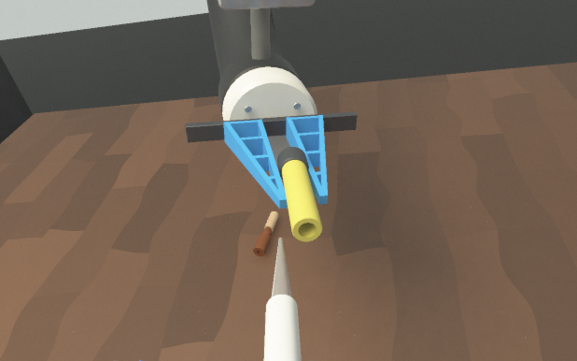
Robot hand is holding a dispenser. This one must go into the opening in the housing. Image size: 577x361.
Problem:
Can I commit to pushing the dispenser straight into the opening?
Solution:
Not yet. Tilt the dispenser's back end 2° right and 13° to the far side, pivoting on its leading end. Move the dispenser 13 mm right and 1 mm to the near side. Then push it straight in.
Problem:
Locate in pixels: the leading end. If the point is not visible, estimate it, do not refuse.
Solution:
(280, 239)
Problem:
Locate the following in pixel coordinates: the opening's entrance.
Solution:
(307, 230)
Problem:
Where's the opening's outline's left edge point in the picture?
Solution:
(298, 231)
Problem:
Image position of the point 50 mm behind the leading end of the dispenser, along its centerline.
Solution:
(281, 299)
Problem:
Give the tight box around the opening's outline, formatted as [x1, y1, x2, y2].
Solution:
[298, 222, 316, 237]
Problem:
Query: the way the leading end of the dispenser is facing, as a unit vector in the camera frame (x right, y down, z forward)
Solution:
[-0.02, -0.31, 0.95]
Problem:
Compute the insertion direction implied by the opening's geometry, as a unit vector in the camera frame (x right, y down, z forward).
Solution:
[-0.09, -0.51, 0.85]
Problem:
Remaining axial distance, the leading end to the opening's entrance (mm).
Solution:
1 mm
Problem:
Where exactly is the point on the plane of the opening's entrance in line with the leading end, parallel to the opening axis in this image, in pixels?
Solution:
(280, 237)
